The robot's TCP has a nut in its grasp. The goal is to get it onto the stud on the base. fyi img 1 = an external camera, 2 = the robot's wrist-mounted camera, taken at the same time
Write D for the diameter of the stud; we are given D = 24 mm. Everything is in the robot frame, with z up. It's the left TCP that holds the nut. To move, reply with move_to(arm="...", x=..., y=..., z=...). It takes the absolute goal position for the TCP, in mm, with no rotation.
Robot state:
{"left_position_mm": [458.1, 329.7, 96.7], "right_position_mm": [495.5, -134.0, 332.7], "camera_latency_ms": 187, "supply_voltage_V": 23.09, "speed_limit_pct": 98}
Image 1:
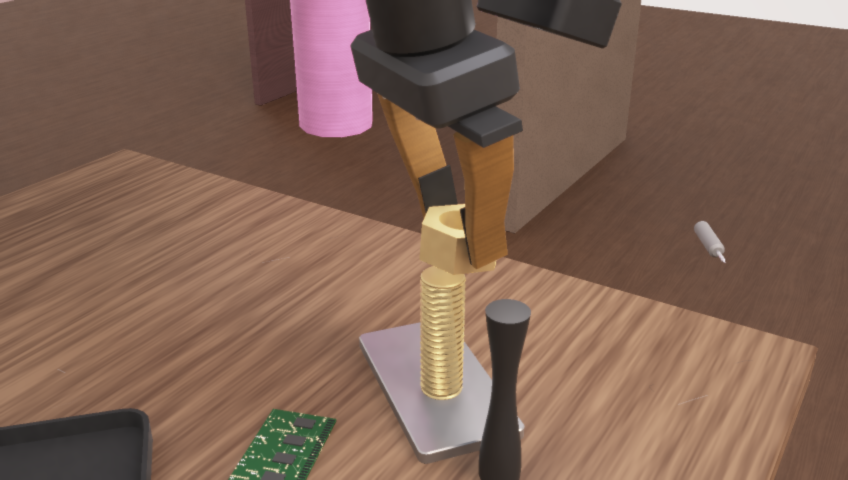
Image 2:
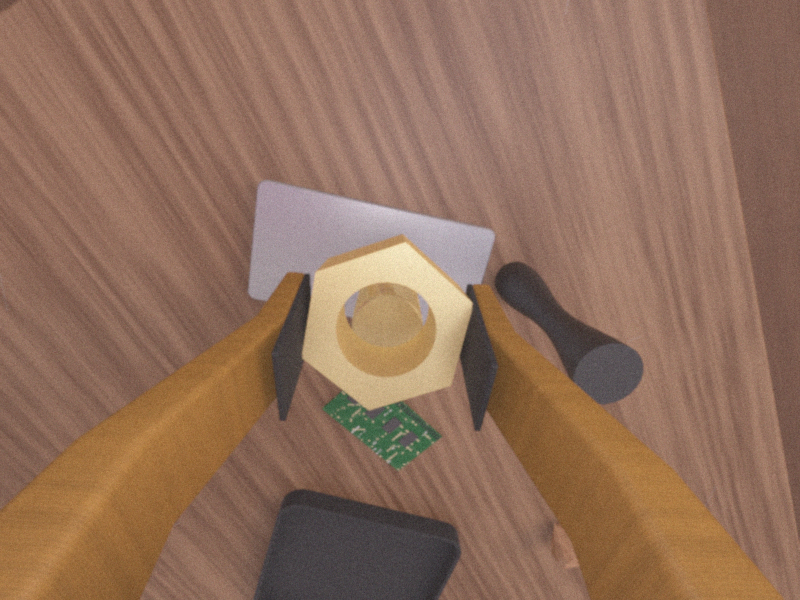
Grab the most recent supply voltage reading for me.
23.09 V
